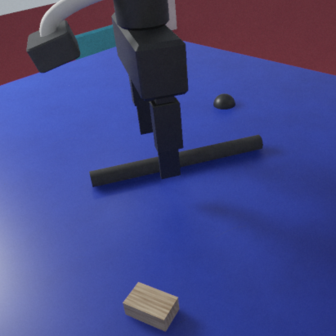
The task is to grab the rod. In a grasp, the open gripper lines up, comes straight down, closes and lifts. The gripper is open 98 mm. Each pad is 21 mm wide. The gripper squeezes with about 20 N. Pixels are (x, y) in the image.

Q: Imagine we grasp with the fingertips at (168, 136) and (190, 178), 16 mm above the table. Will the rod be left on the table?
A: Yes.
